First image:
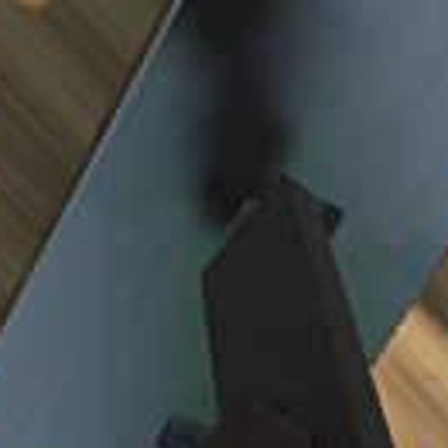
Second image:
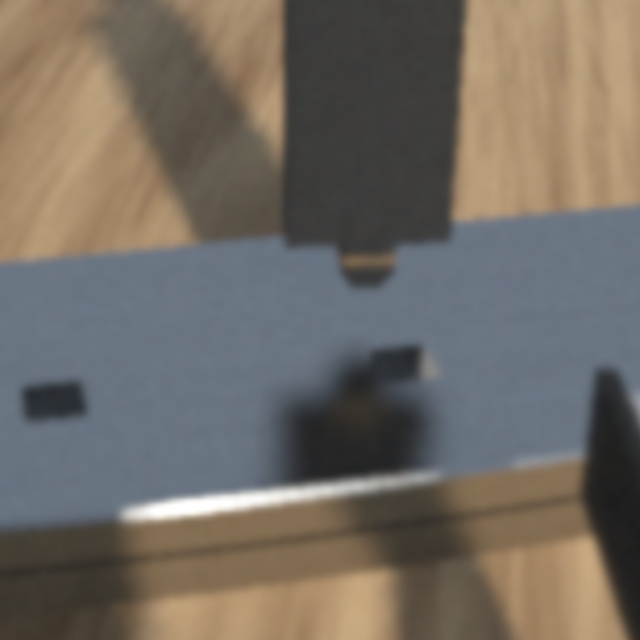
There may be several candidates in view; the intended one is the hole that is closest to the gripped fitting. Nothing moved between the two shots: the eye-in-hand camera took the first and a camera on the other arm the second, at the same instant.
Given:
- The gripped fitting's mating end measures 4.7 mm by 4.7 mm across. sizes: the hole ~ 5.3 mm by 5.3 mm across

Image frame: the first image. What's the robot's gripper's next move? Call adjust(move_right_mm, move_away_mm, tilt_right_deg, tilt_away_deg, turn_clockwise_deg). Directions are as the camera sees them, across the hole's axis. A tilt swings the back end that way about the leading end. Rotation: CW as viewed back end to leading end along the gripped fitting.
adjust(6.3, 3.4, 0, -2, -9)

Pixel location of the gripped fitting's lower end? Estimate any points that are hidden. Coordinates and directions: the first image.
(253, 219)

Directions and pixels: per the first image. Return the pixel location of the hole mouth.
(313, 220)

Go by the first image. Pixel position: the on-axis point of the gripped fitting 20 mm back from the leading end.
(269, 295)

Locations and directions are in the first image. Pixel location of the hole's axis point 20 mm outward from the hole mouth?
(333, 287)

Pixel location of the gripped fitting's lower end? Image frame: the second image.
(364, 280)

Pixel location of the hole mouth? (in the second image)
(403, 363)

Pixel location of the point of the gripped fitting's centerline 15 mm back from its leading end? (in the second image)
(370, 128)

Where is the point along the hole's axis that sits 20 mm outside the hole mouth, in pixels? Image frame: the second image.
(419, 154)

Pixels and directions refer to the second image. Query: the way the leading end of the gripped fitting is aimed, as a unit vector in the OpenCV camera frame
[0.00, 0.85, 0.52]

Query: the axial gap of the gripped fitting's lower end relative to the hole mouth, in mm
4.4 mm

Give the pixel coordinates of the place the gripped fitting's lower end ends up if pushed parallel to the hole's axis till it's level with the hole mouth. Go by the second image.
(362, 322)

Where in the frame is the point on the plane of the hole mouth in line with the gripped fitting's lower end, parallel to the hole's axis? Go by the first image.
(250, 205)

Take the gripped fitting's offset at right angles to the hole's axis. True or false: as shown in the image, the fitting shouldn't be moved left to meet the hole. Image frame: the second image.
True

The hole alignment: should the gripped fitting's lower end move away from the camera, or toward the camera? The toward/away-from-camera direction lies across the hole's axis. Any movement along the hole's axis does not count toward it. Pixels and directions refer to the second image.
toward

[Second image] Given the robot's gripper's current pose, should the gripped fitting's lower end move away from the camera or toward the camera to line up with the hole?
toward
